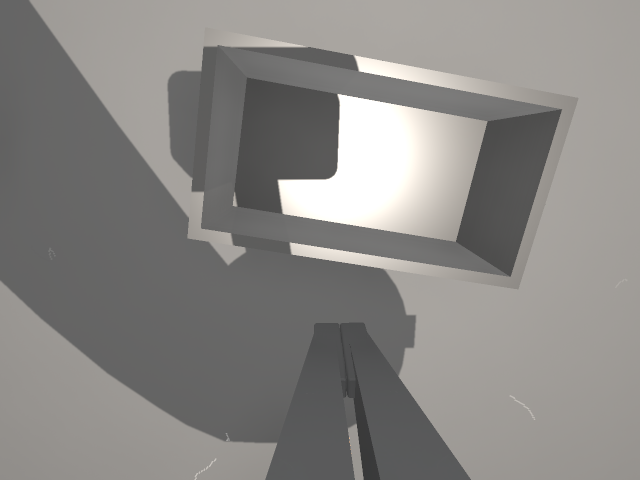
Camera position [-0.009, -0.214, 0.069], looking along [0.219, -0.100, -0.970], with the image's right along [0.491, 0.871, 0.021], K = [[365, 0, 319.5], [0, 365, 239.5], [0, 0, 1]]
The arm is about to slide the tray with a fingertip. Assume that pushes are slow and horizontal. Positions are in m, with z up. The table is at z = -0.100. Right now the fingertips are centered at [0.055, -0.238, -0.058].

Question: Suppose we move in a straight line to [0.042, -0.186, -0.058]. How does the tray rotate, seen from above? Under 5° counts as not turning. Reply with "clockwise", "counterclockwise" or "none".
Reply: counterclockwise

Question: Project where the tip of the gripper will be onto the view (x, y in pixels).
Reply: [448, 236]

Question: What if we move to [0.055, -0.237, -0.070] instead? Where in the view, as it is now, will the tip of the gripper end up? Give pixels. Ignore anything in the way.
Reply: [338, 315]

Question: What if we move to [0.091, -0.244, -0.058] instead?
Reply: [368, 408]
